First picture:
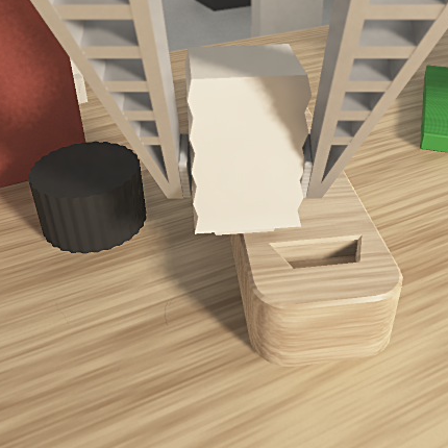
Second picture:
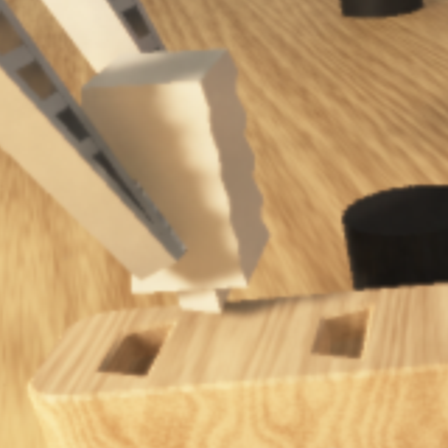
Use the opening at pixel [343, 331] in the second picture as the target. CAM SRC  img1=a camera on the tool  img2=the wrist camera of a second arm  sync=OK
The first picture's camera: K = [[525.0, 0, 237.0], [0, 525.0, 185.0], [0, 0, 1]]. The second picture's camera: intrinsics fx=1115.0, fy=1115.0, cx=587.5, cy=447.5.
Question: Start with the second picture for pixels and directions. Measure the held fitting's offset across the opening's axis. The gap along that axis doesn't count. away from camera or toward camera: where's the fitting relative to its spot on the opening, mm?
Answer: away from camera, 24.8 mm
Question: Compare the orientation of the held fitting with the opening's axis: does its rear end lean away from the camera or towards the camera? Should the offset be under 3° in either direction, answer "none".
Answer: none
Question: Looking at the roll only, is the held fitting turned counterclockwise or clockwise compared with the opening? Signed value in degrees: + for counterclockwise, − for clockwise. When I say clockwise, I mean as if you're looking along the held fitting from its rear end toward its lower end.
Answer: -1
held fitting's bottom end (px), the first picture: (242, 223)
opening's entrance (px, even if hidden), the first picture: (288, 170)
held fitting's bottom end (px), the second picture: (211, 291)
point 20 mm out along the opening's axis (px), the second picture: (325, 234)
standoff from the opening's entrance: 2.5 mm
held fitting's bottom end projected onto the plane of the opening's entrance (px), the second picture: (214, 302)
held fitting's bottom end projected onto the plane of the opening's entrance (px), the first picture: (242, 231)
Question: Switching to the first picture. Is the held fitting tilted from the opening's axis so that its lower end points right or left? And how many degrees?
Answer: 0°
